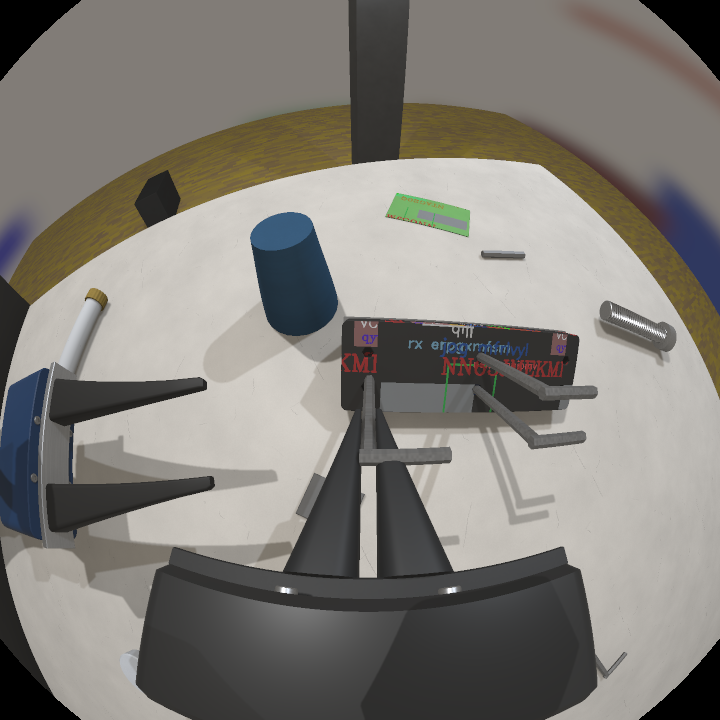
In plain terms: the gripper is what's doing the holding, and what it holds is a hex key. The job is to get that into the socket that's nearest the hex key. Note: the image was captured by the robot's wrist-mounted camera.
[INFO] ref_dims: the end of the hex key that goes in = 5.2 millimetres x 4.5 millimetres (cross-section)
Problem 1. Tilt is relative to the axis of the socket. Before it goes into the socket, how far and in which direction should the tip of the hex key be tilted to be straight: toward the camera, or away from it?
4° away from the camera
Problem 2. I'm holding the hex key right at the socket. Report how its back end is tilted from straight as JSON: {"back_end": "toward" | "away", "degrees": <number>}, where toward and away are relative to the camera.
{"back_end": "away", "degrees": 4}
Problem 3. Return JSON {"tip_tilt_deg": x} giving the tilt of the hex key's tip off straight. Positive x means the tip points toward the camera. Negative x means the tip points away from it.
{"tip_tilt_deg": 4}
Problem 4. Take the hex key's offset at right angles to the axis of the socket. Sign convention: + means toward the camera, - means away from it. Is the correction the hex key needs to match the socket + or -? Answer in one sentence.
The correction is -.
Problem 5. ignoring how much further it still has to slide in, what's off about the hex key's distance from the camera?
it's too close
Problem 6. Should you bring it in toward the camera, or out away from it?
Out away from it
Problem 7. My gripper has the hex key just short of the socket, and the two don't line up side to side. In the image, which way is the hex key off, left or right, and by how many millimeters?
Right, 1 mm
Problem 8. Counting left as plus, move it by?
1 mm
